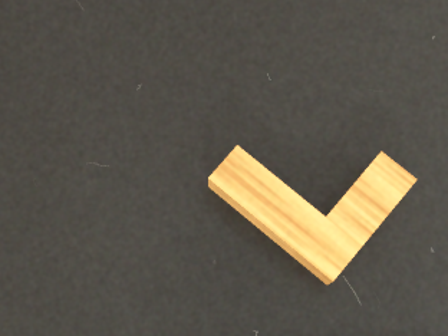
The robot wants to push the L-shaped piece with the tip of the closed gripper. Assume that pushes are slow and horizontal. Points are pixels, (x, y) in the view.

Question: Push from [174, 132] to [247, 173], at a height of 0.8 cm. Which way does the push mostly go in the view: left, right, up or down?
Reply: right

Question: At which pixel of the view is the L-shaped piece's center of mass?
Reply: [313, 210]

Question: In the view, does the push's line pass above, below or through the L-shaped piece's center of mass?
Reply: Through it

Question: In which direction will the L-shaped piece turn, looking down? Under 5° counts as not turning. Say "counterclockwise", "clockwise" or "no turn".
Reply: no turn
